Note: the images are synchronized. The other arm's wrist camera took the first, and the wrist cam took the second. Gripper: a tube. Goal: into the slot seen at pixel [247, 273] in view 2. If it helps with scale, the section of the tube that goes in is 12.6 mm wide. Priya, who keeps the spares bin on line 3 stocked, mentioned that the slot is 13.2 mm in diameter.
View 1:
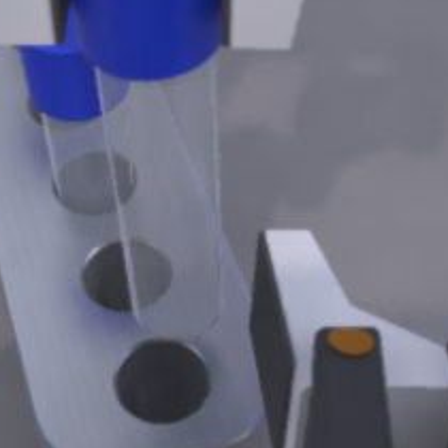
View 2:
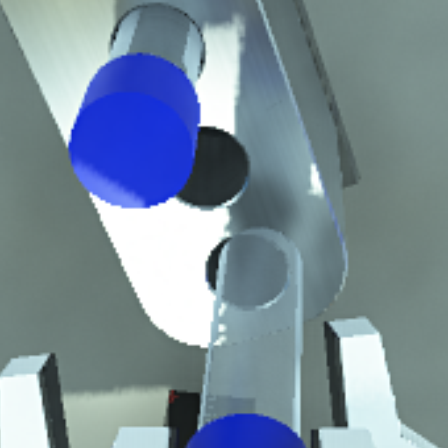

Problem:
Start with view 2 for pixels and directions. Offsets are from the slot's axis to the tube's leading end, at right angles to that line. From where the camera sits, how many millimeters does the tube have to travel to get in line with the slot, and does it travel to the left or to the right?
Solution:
2.0 mm, to the left
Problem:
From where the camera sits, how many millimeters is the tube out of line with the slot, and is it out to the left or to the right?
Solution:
2.0 mm, to the right
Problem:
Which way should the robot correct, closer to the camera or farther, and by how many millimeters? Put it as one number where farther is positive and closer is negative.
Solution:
+7.0 mm
